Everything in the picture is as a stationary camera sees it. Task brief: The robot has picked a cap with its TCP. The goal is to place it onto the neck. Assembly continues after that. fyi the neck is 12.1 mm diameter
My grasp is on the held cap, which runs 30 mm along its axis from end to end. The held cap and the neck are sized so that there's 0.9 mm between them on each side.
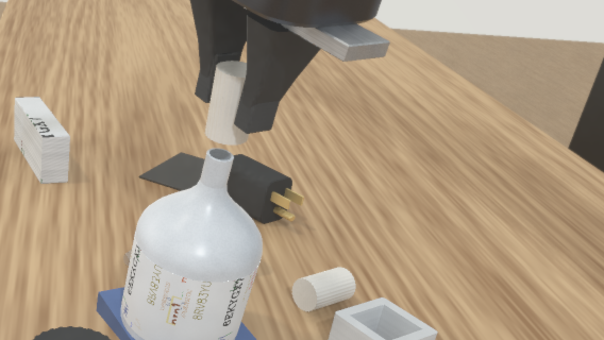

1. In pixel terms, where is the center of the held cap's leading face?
(226, 135)

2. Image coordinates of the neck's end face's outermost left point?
(207, 151)

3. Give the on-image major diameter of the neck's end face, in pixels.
28 px

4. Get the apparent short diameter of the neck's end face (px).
13 px

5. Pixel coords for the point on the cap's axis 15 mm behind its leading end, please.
(232, 103)

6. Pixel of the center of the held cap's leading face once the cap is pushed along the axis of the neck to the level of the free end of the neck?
(221, 153)

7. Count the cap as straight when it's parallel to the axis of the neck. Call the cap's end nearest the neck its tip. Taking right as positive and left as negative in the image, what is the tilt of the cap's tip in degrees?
3°

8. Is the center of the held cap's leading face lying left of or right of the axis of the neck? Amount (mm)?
0 mm
